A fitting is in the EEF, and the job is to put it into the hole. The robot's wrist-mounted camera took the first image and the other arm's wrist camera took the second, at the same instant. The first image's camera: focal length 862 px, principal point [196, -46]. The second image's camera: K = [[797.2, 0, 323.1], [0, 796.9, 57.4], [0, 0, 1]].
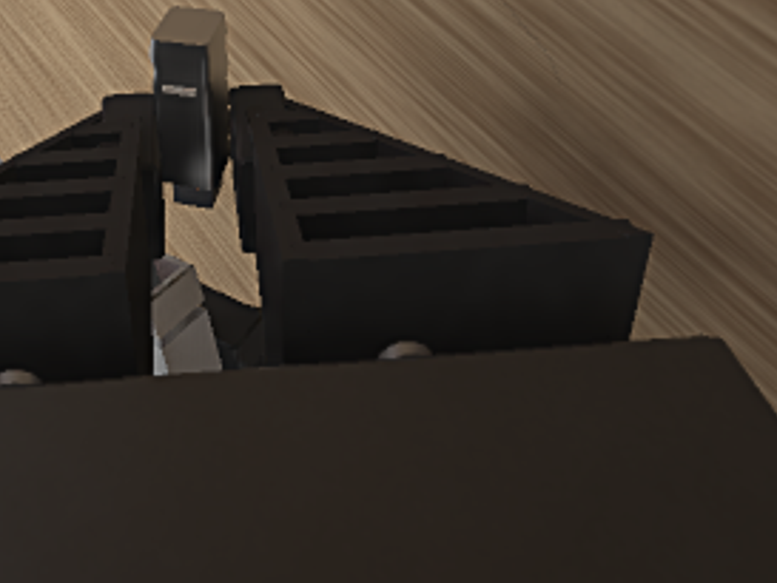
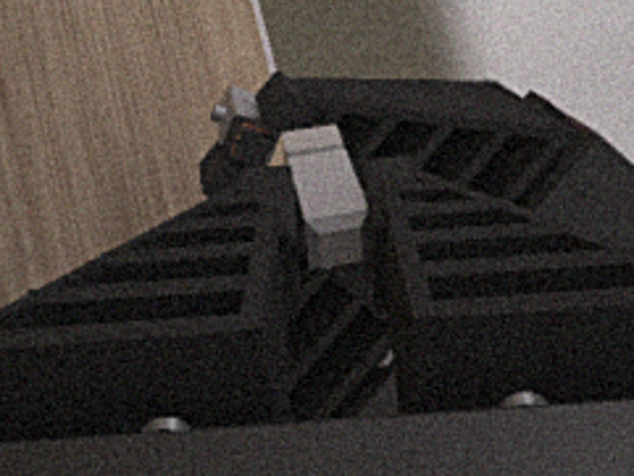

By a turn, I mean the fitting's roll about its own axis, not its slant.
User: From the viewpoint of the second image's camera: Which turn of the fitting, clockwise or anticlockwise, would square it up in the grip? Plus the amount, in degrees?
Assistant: Clockwise, 19°
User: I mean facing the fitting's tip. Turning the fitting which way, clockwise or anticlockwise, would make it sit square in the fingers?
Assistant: Clockwise
